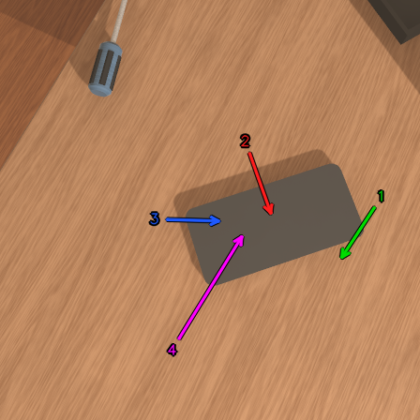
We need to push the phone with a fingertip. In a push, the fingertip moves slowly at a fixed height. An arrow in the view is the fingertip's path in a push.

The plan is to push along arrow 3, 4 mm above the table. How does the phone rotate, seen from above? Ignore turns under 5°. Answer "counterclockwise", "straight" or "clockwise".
straight
